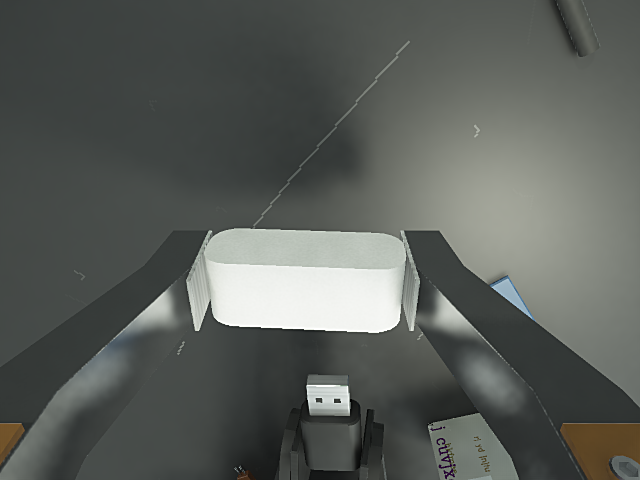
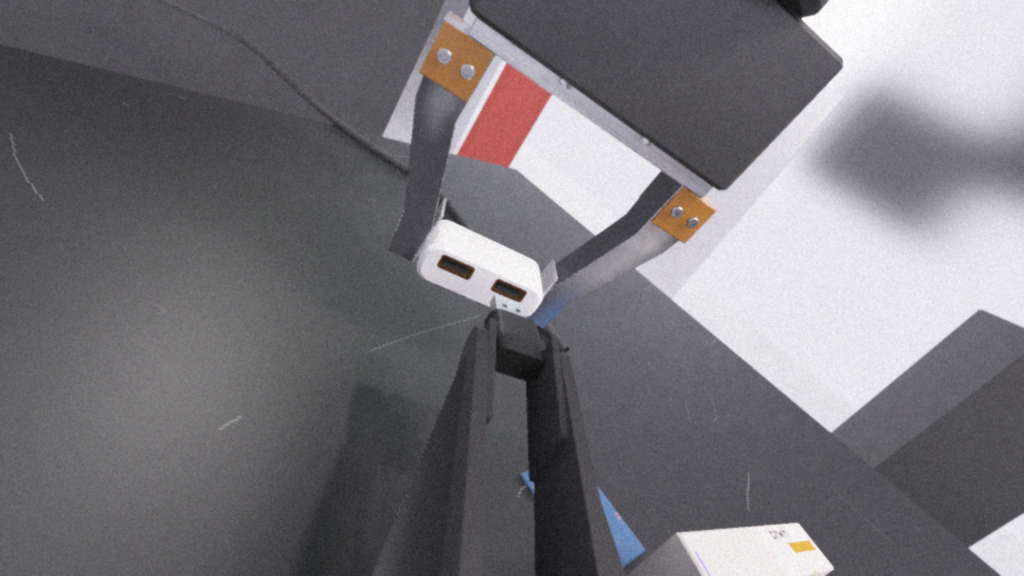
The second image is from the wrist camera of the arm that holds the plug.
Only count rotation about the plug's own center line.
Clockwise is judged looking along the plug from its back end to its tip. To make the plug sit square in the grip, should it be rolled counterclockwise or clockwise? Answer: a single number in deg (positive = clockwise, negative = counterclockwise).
-6
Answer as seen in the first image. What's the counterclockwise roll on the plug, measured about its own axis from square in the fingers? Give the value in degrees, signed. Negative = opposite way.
6
